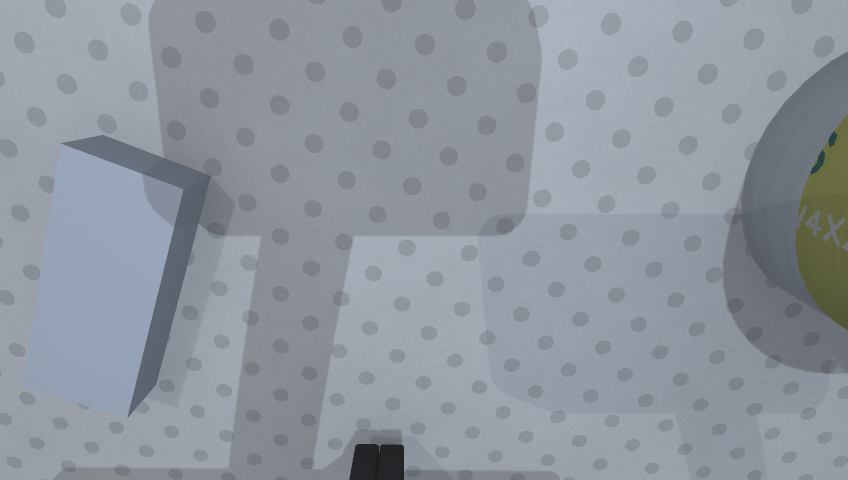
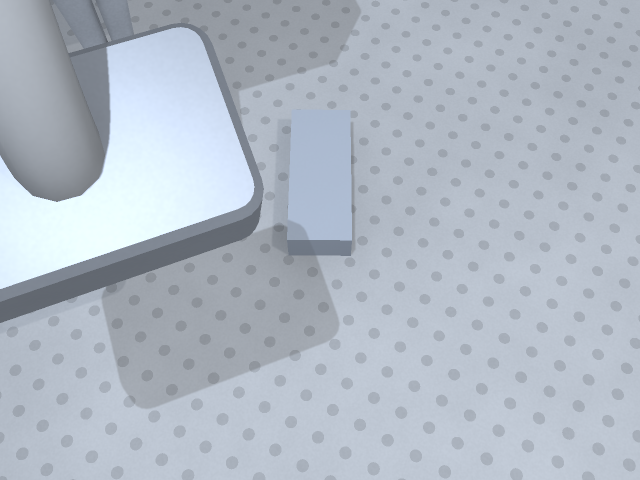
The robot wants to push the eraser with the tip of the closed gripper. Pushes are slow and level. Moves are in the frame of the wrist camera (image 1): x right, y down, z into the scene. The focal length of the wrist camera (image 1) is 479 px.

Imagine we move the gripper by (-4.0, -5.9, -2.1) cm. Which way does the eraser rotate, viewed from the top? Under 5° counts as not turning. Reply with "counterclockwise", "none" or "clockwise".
counterclockwise
